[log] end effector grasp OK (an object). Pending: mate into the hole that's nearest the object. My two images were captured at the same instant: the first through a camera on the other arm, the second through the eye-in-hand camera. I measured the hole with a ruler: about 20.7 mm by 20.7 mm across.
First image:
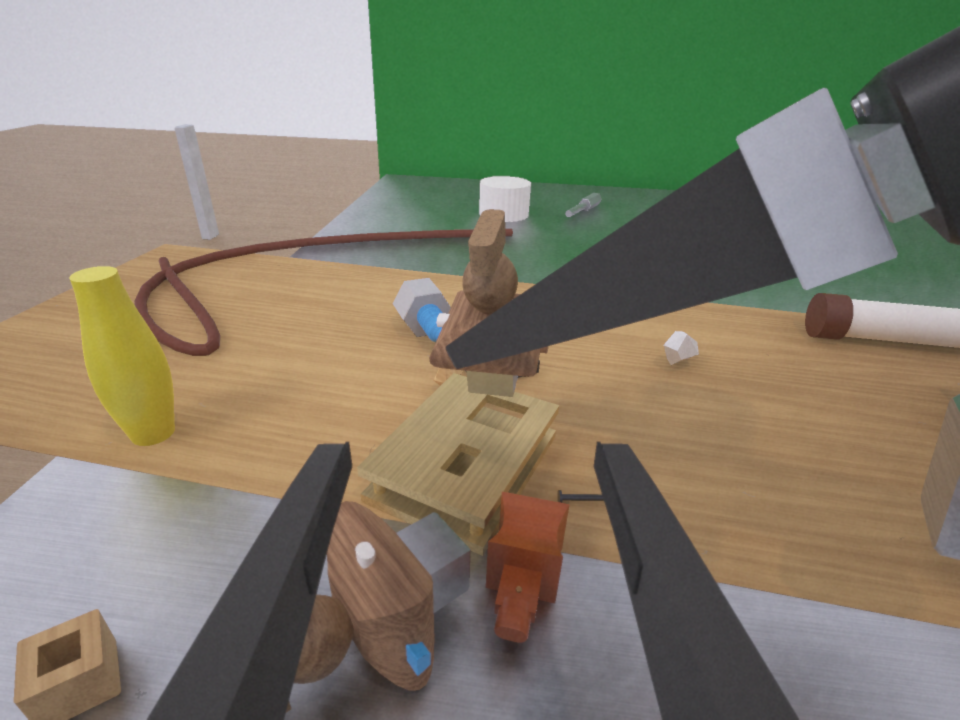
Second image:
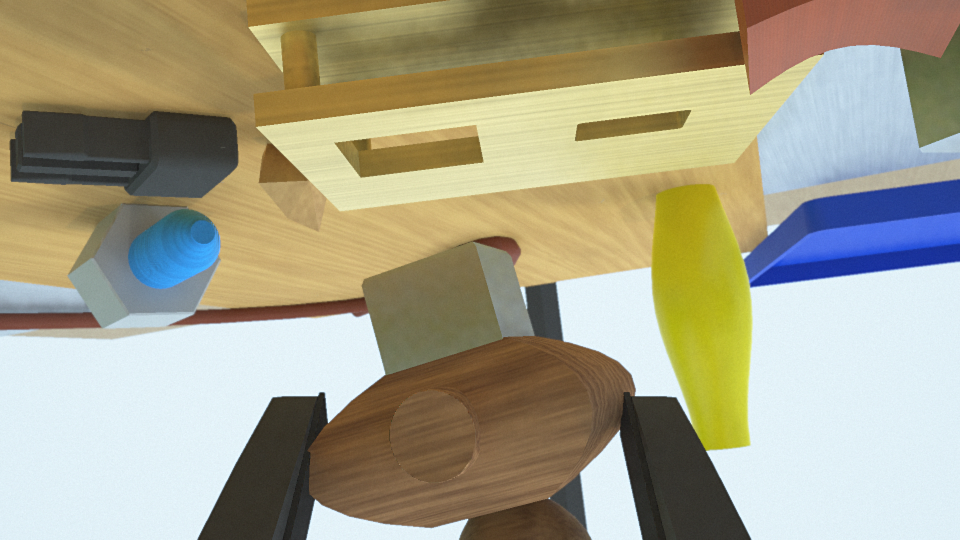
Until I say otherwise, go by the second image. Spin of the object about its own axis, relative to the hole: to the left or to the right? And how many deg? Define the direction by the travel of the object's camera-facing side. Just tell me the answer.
left, 14.9°

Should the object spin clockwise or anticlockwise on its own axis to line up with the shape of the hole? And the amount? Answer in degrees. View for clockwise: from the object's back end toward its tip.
clockwise, 14.9°

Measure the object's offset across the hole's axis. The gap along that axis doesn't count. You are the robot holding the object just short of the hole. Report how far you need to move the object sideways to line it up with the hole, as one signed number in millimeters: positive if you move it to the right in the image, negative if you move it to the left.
-1.9 mm

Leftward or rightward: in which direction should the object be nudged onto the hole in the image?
Leftward

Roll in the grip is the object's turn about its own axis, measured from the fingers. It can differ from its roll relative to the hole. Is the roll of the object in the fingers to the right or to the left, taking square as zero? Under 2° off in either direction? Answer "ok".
left

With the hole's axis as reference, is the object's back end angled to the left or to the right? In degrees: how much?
right, 9.7°

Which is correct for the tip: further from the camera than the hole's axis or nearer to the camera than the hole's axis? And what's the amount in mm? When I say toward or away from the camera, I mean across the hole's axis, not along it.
further, 1.5 mm

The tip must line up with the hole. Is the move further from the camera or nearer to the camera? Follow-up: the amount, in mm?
nearer, 1.5 mm

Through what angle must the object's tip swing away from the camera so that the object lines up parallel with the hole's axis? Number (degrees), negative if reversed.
-0.4

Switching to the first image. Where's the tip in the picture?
(494, 380)

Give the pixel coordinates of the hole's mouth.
(498, 413)

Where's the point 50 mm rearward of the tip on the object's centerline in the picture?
(489, 276)

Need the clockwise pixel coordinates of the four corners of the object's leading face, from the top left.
(478, 364), (518, 368), (512, 397), (469, 392)

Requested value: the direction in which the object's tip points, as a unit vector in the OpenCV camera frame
[0.06, 0.76, 0.65]

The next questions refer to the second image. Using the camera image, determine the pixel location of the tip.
(437, 264)

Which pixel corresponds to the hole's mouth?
(414, 153)

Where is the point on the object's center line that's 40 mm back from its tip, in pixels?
(511, 522)

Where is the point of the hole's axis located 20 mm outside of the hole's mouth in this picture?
(427, 280)

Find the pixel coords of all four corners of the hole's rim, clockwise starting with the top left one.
(334, 142), (476, 124), (483, 162), (360, 177)

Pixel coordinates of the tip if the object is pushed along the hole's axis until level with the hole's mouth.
(426, 154)

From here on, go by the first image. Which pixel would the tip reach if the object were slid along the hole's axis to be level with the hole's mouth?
(493, 414)

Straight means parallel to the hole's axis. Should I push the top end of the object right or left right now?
Right

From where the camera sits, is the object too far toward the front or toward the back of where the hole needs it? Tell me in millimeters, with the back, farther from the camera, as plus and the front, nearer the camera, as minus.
-0.9 mm

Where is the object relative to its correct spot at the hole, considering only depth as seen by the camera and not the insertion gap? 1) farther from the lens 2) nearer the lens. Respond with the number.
2
